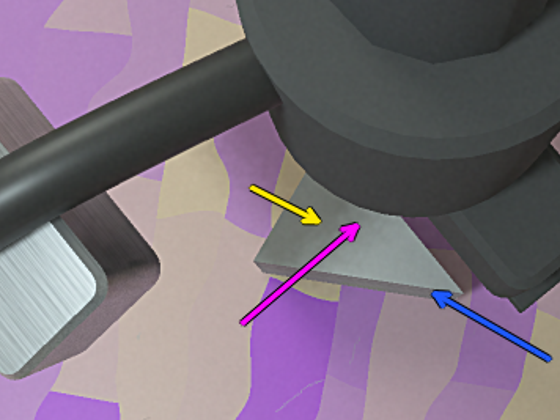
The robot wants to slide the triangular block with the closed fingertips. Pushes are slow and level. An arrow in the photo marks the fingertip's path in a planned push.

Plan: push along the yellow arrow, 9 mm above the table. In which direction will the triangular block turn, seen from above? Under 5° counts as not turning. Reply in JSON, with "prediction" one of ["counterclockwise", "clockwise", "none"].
{"prediction": "none"}
